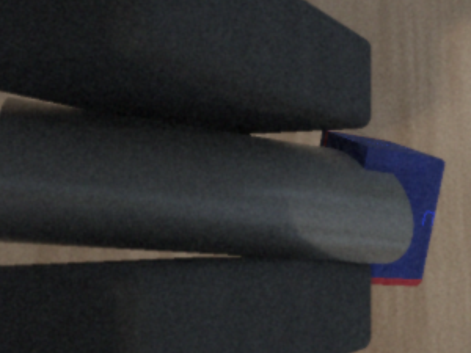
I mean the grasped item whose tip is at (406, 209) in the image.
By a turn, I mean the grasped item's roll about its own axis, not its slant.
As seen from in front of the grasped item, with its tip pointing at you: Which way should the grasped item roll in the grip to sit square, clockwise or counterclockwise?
clockwise

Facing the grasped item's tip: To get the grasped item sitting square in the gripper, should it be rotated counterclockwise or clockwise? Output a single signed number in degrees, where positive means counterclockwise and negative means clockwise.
-15
